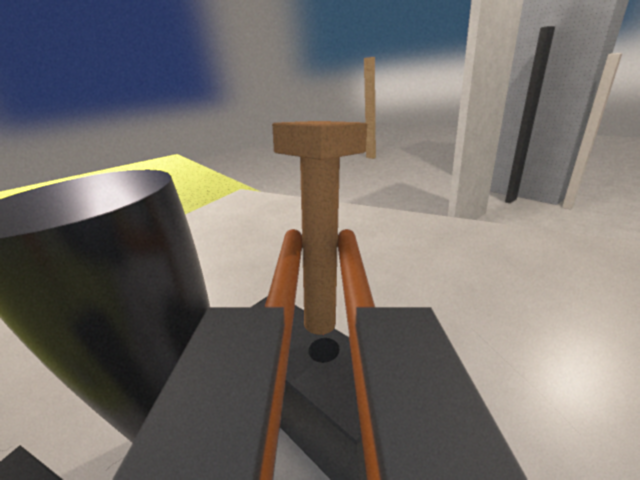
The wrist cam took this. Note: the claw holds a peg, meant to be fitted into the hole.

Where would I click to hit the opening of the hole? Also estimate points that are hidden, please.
(324,349)
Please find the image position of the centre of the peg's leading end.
(319,325)
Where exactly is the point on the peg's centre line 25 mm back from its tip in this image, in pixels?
(319,280)
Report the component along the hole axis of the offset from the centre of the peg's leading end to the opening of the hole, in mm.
12.2
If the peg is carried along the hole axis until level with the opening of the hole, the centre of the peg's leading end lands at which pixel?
(322,343)
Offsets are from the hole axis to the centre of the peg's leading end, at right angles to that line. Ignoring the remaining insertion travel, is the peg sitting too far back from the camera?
Yes.
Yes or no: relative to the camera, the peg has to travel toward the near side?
Yes
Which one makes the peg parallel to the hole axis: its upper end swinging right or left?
left
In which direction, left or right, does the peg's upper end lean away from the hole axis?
right
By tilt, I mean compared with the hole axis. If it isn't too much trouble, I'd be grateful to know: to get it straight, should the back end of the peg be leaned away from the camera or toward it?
Toward
